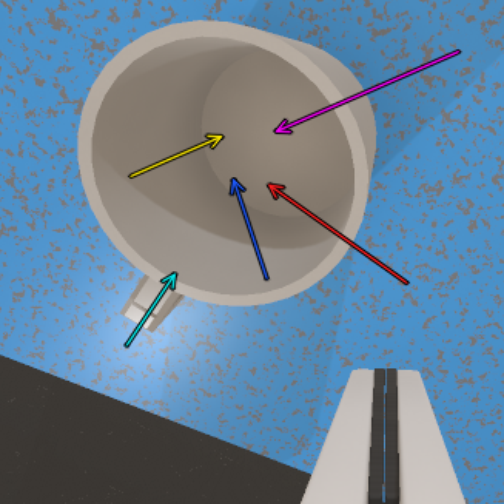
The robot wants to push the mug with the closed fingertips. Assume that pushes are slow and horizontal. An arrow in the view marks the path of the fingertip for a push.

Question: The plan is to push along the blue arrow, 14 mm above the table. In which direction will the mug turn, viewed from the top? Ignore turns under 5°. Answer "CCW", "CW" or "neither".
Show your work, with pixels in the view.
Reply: The push goes from (266, 278) to (233, 180).
In the view, it goes mostly up.
The center of mass is at (258, 163). Projected to the push's height, it's at (271, 153).
The push's line passes left of the center of mass.
Pushing up, left of the center of mass, turns it clockwise.
Answer: CW
